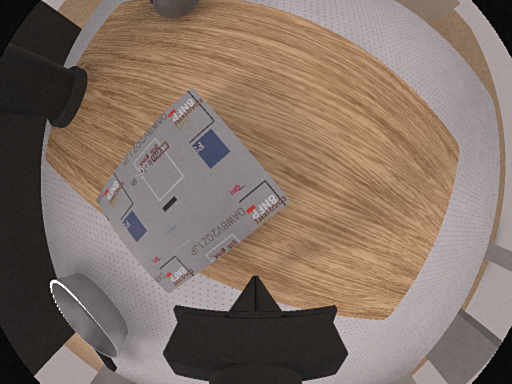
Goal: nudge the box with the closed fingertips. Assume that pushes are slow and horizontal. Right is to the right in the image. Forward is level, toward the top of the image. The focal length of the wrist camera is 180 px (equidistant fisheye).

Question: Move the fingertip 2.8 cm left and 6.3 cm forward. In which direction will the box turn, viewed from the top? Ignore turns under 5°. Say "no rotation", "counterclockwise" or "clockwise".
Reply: counterclockwise

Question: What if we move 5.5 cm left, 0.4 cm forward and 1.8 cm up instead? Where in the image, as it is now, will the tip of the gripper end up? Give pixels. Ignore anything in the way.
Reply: (188, 284)

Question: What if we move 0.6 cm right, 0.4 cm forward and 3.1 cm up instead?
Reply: (263, 299)

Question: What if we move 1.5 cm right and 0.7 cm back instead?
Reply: (272, 286)
